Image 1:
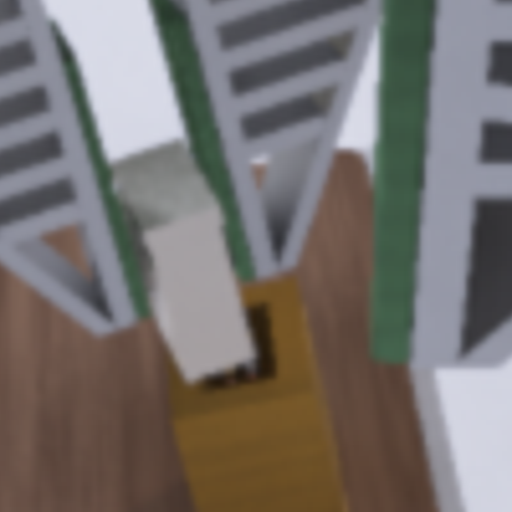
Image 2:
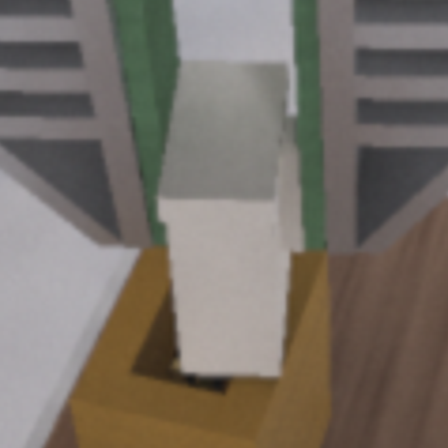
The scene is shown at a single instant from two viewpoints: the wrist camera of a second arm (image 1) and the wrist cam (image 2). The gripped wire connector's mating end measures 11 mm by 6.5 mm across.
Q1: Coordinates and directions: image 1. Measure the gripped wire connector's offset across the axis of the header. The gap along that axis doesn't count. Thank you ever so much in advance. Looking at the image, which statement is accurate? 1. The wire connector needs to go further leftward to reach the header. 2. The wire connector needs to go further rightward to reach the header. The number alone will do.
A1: 2
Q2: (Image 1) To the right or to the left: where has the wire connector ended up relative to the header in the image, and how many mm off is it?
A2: To the left, 3 mm
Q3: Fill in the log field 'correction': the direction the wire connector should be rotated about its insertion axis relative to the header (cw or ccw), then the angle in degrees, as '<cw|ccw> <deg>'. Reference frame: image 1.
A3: cw 13.2
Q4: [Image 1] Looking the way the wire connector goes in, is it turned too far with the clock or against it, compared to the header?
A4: Against it
